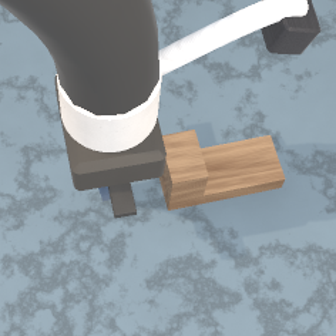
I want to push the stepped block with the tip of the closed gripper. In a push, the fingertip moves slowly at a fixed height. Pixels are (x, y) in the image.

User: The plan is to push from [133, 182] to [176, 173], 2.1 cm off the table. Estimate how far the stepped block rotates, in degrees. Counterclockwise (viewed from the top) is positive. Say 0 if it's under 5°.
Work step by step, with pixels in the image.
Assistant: In the image, it goes mostly right.
The center of mass is at [205, 170].
The push's line passes through the center of mass.
Pushing right, through the center of mass, slides it with almost no turn.
Answer: 0
